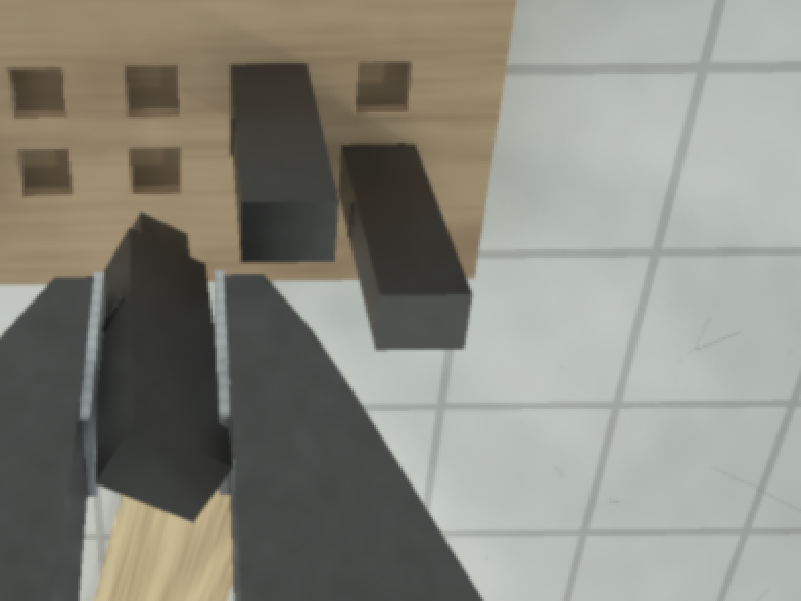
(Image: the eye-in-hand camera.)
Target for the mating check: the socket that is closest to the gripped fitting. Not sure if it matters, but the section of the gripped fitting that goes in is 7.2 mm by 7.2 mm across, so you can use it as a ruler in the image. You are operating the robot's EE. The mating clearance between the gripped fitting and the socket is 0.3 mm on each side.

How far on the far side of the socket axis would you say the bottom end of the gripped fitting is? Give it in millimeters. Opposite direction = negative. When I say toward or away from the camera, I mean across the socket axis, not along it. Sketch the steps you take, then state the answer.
Leading end at [151, 242], socket at [155, 171]
Gap along the axis ≈ 24.8 mm
Pushed straight in, it lands at [155, 162]
Its miss has a component of 9.5 px closer to the camera
Scale that way ≈ 5.92 px/mm
Offset = 9.5 / 5.92 = 1.6 mm
=> -1.6

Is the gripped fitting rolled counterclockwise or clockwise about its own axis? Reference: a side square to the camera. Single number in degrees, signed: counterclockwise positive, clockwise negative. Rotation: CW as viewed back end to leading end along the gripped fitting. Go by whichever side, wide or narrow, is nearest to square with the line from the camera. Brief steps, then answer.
Across its leading end, its midline runs from [128, 231] to [174, 253]
Square to the camera, that would run from [125, 243] to [178, 241]
So it's rolled about 31° clockwise
=> -31

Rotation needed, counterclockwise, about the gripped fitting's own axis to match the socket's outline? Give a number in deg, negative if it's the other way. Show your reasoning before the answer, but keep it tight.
Across its leading end, its midline runs from [128, 231] to [174, 253]
Matched to the socket, that would run from [125, 243] to [178, 241]
So it's rolled about 30° clockwise
=> +30

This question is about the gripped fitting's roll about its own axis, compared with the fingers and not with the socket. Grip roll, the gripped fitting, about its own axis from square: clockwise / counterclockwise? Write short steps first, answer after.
Across its leading end, its midline runs from [128, 231] to [174, 253]
Square in the fingers, that would run from [125, 243] to [178, 241]
So it's rolled about 30° clockwise
=> clockwise

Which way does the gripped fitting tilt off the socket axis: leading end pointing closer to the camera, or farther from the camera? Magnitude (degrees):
farther, 3°

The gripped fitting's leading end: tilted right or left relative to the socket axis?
left

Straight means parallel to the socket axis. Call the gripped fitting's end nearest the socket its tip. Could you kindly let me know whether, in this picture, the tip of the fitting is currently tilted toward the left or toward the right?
The tip is tilted toward the left.
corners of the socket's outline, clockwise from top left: [129, 149], [180, 148], [181, 194], [131, 194]
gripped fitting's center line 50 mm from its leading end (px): [163, 471]
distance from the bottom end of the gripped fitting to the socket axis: 1.6 mm
